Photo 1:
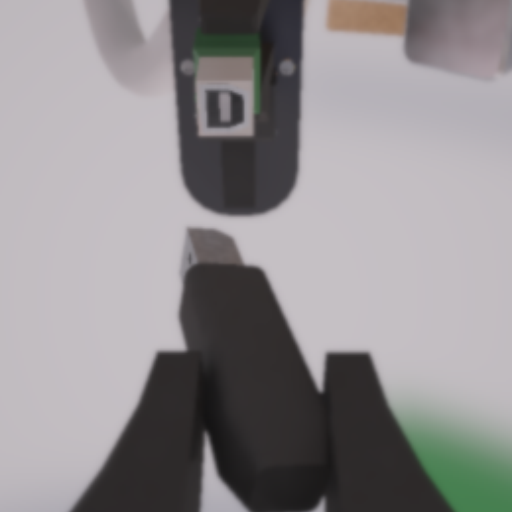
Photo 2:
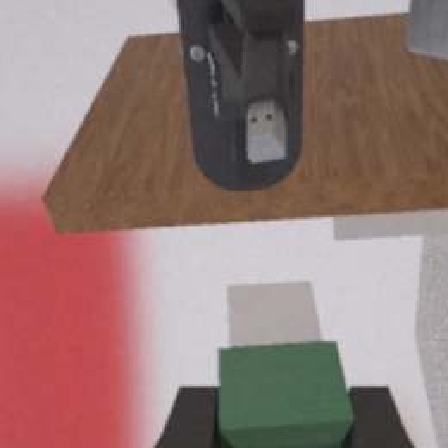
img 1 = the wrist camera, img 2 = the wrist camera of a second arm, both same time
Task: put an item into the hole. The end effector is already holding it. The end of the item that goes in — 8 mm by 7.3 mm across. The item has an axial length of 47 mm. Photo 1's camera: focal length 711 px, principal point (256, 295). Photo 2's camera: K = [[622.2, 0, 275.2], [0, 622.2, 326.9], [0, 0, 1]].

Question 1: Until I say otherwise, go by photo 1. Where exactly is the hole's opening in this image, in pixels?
(225, 109)

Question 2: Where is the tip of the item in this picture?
(206, 251)

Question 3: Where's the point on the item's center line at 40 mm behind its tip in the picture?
(271, 439)

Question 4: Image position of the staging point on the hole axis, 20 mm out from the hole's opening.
(221, 154)

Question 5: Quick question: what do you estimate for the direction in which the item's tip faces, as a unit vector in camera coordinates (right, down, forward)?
[-0.23, -0.54, 0.81]

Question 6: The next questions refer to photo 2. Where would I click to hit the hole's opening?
(269, 312)

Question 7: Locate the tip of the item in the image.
(264, 148)

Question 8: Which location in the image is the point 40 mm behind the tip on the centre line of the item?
(267, 44)

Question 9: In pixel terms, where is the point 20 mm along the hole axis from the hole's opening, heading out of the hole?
(261, 239)

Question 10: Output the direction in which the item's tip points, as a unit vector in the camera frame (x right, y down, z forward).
[-0.01, 0.83, -0.56]

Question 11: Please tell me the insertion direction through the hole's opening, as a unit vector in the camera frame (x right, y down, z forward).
[0.08, 0.68, -0.73]

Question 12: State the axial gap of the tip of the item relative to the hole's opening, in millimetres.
56 mm

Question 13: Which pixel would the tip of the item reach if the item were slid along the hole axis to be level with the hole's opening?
(289, 314)

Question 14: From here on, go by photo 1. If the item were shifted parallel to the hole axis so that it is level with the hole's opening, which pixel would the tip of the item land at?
(221, 95)

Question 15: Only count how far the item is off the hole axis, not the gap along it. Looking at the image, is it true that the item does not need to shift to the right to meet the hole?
No

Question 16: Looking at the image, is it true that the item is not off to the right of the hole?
Yes

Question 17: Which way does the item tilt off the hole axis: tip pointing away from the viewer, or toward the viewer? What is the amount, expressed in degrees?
away, 7 degrees

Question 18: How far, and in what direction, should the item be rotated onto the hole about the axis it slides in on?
12 degrees counterclockwise

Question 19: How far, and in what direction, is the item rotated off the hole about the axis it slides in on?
12 degrees clockwise

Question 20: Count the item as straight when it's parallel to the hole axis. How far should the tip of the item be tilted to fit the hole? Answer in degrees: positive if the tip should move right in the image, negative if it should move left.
+13°

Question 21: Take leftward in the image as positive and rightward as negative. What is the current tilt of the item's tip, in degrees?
13°

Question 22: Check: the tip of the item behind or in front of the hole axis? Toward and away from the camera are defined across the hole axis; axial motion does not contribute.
in front

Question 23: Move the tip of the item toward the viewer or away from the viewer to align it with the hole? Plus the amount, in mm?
away, 3 mm
